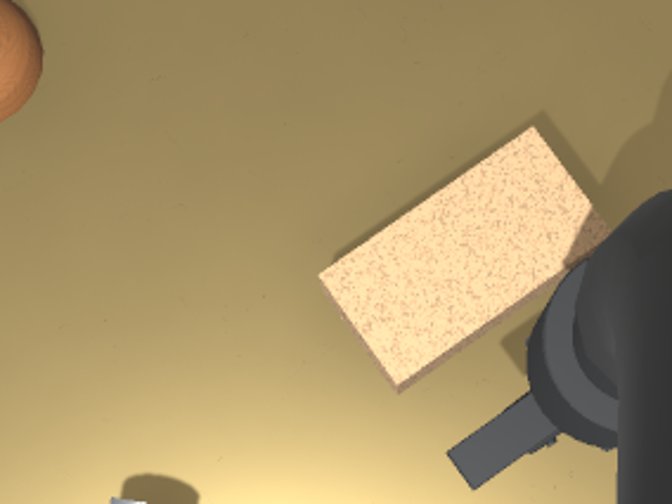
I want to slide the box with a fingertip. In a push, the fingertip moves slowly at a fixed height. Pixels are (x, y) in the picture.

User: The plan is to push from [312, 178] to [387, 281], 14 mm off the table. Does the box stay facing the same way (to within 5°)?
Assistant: No
